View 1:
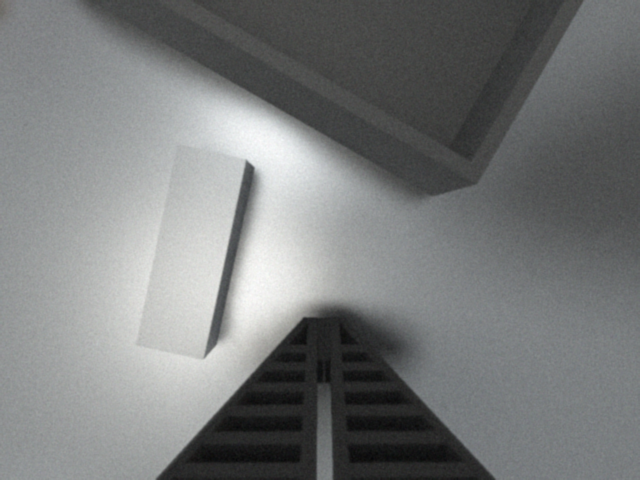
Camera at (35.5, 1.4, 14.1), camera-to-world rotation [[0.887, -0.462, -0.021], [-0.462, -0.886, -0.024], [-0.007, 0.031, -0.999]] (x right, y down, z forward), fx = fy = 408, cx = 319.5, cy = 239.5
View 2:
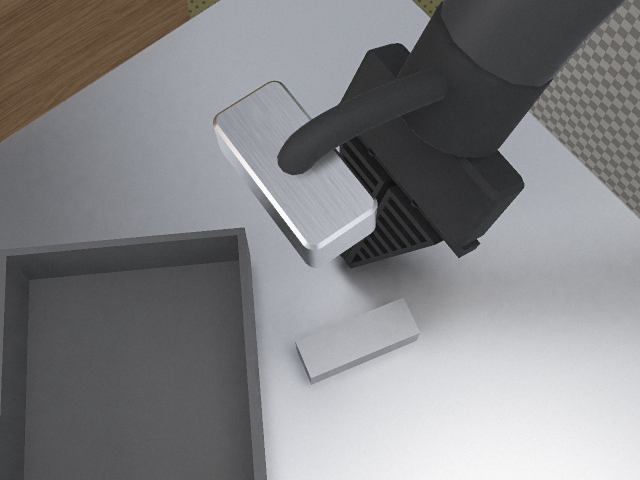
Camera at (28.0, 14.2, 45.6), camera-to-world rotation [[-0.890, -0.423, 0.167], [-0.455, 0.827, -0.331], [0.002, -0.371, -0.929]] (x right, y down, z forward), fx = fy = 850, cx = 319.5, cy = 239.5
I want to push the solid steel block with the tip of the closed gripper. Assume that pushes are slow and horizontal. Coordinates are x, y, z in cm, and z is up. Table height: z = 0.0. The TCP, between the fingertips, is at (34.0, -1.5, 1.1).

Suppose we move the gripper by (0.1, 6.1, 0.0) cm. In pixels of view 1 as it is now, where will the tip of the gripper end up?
(237, 158)

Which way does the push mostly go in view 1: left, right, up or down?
up

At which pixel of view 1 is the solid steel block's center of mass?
(198, 251)

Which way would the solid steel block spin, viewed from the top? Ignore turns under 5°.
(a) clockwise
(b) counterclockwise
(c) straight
b
